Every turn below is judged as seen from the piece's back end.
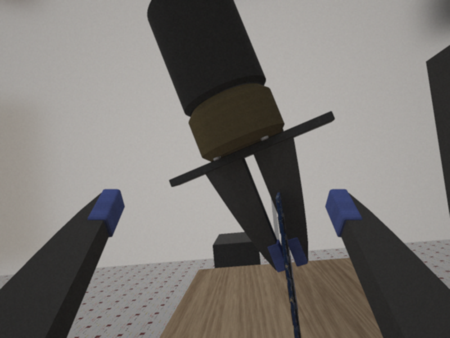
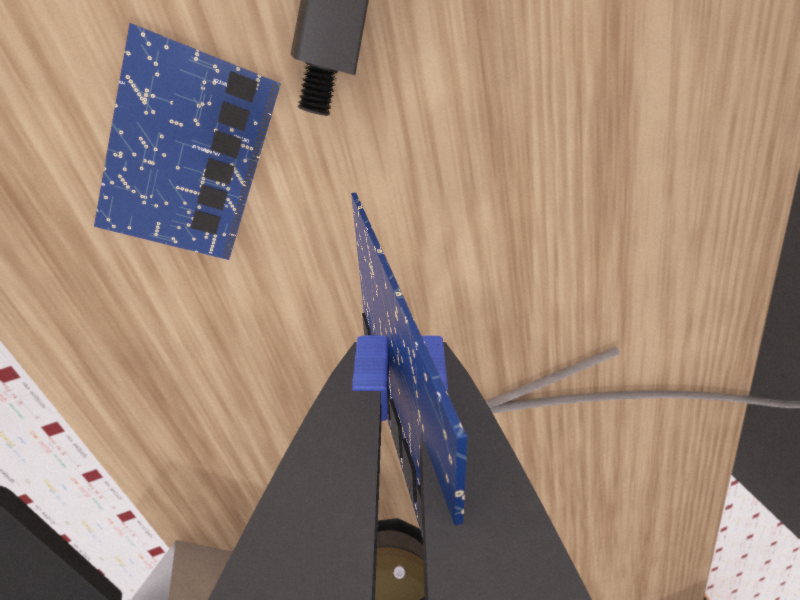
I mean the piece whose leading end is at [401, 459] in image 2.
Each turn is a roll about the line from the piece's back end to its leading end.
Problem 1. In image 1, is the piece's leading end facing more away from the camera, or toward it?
Toward
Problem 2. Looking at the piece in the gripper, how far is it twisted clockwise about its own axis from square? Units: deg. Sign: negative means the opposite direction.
-14
